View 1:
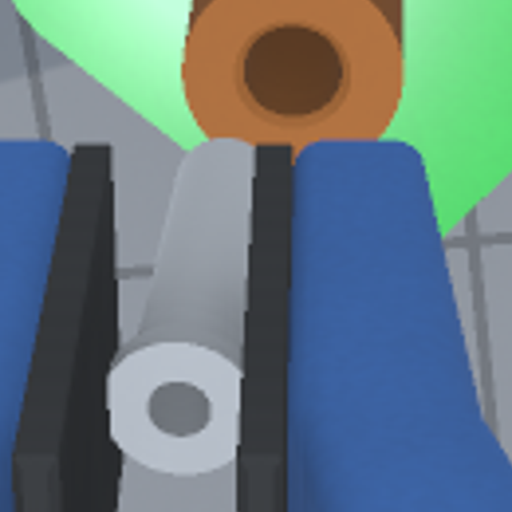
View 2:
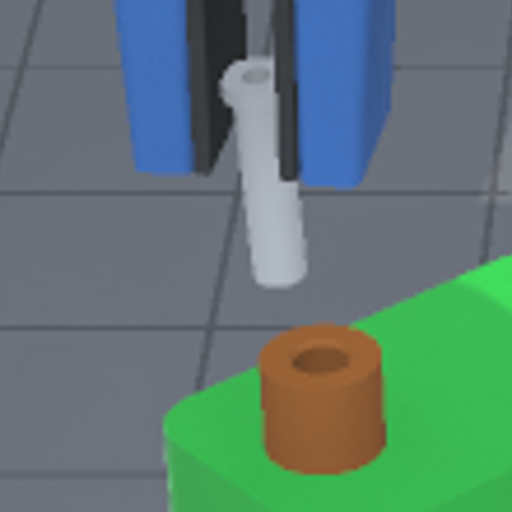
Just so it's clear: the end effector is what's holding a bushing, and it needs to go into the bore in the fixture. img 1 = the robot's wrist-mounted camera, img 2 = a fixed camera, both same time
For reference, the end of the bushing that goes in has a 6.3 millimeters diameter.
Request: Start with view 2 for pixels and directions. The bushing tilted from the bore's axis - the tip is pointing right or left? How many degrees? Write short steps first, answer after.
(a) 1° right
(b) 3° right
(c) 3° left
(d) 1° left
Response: Tip at [280, 272]
20 mm back along its center line: [262, 127]
If it were straight, that would be at [271, 125]
The difference has a component of 8.5 px left
At about 8.61 px/mm, that's 8.5 / 8.61 = 1.0 mm
Its back end leans asin(1.0 / 20) = 3° that way, so its tip points right
So: b
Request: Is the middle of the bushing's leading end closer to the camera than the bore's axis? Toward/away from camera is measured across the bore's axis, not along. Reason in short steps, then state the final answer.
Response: View 2: tip at [280, 272], bore at [320, 356]
View 1: tip at [226, 182], bore at [292, 75]
Let g be the gap along the axis, d the offset away from view 2's camera, and s the offset to the right in view 2
s ≈ -4.1 mm
In view 2 it looks 10.2 mm out along the axis: 0.85 g + 0.53 d = 10.2
In view 1 it looks 7.1 mm out along the axis: 0.4 g - 0.87 d - 0.29 s = 7.1
Solving: g = 12.6 mm, d = -1.0 mm
So: yes
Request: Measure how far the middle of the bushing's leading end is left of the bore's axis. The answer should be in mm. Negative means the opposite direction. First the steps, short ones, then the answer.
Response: Tip at [280, 272], bore at [320, 356]
Gap along the axis ≈ 12.7 mm
Pushed straight in, it lands at [286, 363]
Its miss has a component of 34.1 px left
Scale that way ≈ 8.33 px/mm
Offset = 34.1 / 8.33 = 4.1 mm
So: 4.1
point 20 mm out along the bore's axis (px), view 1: [281, 208]
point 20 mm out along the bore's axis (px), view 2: [311, 213]
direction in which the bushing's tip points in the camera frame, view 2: [0.12, 0.78, 0.61]
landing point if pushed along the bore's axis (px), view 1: [236, 100]
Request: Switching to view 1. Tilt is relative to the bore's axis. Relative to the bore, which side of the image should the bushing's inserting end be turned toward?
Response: Left
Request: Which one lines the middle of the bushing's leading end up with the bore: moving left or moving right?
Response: right
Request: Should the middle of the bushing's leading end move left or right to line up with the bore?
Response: right
